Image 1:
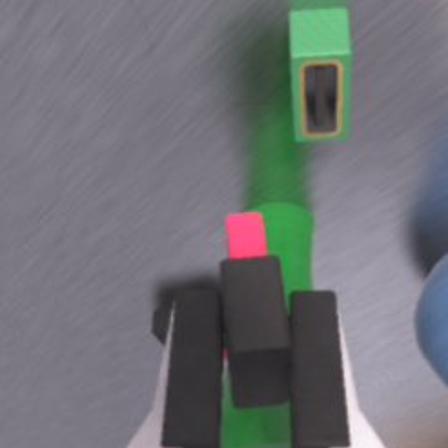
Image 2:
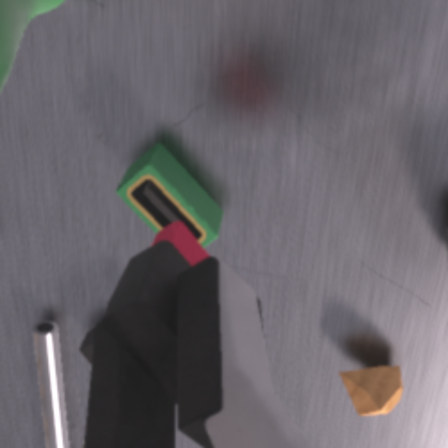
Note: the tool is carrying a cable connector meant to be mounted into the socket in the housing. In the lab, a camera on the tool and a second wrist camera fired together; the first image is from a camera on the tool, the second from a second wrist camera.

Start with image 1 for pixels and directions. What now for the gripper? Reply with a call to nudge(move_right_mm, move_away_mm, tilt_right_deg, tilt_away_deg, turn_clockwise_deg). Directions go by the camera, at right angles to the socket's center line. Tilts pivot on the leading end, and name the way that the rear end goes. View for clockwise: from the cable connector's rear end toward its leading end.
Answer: nudge(18.4, 1.7, -6, 0, -4)
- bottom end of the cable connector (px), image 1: (244, 244)
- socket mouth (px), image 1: (321, 100)
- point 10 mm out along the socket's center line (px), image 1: (322, 131)
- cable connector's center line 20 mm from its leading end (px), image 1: (253, 324)
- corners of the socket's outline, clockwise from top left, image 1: (303, 65), (338, 63), (336, 132), (305, 134)
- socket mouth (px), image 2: (166, 214)
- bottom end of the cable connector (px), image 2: (198, 262)
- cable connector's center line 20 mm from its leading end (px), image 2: (177, 316)
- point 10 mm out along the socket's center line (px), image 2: (160, 231)
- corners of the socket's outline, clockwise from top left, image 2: (128, 193), (148, 176), (204, 235), (184, 250)
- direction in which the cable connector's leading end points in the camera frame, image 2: [0.24, -0.62, 0.75]
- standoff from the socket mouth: 43.4 mm
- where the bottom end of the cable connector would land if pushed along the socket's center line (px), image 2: (220, 182)
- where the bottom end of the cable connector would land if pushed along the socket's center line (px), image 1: (245, 98)
